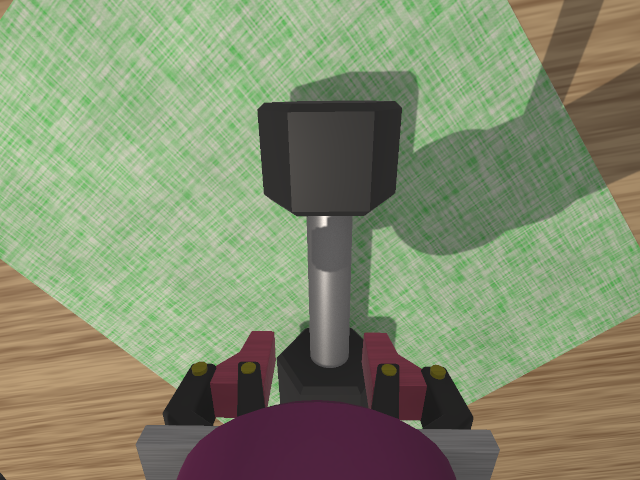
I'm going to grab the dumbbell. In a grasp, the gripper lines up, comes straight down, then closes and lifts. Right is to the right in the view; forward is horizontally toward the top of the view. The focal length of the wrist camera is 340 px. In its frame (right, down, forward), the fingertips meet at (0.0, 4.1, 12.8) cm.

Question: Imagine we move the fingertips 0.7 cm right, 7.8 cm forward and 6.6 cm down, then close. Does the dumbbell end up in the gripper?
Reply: No

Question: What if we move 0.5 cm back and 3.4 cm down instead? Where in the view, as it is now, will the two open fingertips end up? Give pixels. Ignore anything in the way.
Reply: (284, 306) and (354, 307)

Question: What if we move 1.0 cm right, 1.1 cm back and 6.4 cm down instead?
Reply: (308, 284) and (366, 285)

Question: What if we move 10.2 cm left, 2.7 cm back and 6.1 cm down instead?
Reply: (113, 311) and (170, 312)

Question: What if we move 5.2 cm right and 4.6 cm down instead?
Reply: (391, 285) and (457, 285)

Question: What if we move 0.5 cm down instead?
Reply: (276, 338) and (361, 340)

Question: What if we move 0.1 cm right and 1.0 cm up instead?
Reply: (274, 365) and (368, 366)

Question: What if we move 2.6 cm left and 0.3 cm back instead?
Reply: (206, 353) and (293, 354)

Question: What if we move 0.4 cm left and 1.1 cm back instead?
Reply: (265, 368) and (350, 369)
